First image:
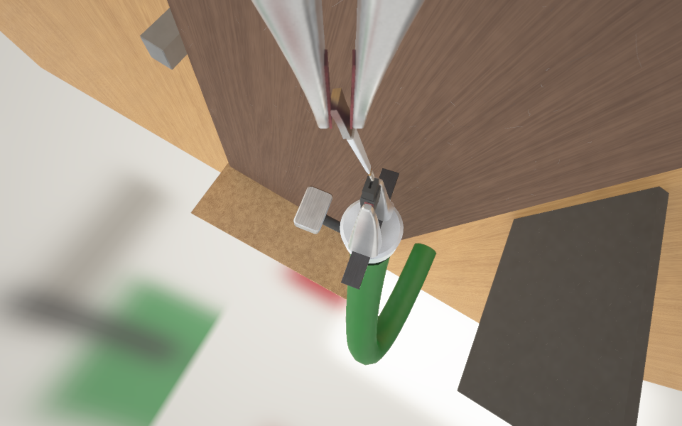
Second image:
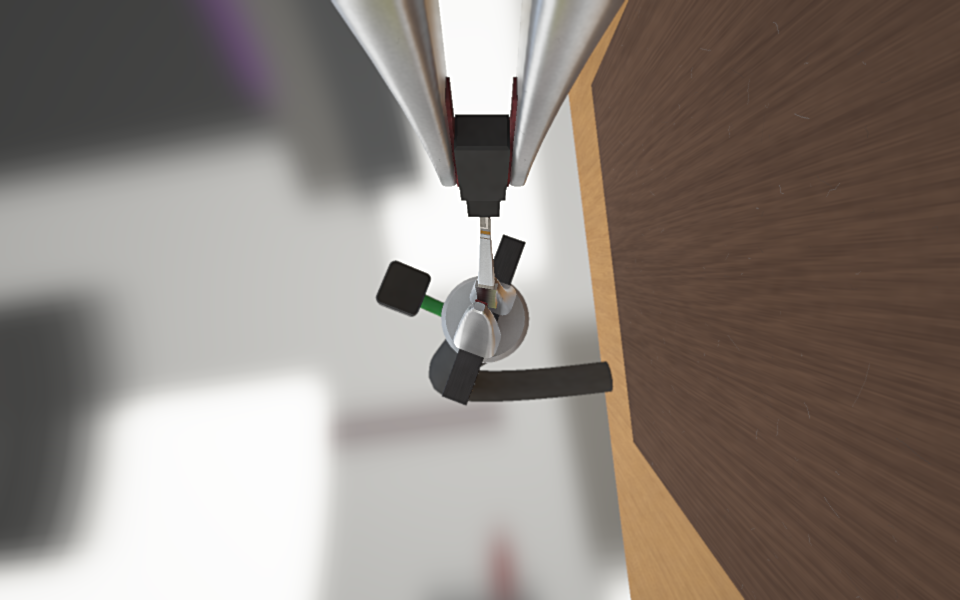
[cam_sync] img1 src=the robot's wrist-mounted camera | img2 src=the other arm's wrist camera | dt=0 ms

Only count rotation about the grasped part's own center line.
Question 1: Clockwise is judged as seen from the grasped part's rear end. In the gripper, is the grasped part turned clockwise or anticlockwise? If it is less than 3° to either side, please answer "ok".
clockwise
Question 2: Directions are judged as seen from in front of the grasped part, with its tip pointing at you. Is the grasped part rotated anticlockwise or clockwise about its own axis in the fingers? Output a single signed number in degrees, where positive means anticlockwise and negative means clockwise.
10
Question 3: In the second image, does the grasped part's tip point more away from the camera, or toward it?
toward
